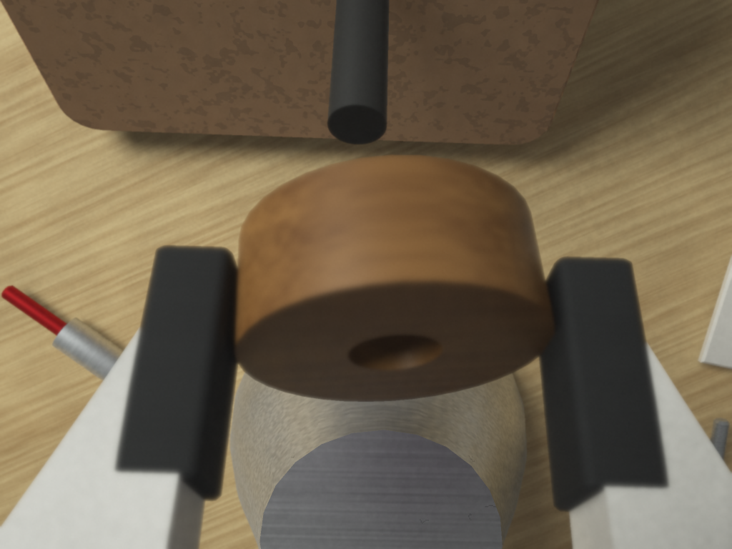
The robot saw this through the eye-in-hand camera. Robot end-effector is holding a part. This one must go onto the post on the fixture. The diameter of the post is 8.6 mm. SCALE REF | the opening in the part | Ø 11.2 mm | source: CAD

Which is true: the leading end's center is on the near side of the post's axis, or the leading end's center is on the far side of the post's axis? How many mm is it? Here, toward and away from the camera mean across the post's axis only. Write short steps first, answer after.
Leading end at [385, 244], post at [357, 125]
Gap along the axis ≈ 20.6 mm
Pushed straight on, it lands at [387, 119]
Its miss has a component of 7.3 px to the near side
Scale that way ≈ 4.71 px/mm
Offset = 7.3 / 4.71 = 1.5 mm
=> near side, 1.5 mm
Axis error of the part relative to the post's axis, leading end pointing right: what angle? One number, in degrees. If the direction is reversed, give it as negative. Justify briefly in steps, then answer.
Leading end at [385, 244]
10 mm back along its center line: [391, 315]
If it were straight, that would be at [384, 315]
The difference has a component of 7.6 px right
At about 8.31 px/mm, that's 7.6 / 8.31 = 0.9 mm
Its tail end leans asin(0.9 / 10) = 5° that way, so its leading end points left
=> -5
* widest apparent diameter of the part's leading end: 292 px
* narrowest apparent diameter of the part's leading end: 150 px
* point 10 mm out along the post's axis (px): [354, 182]
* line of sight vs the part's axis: 60°
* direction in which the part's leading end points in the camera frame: [-0.06, -0.88, 0.47]
